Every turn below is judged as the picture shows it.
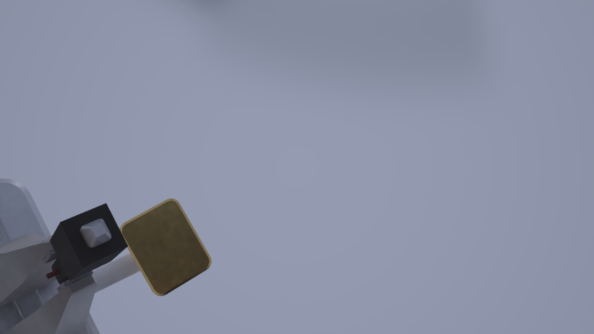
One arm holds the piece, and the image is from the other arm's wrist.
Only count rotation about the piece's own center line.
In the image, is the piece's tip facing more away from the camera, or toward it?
Toward
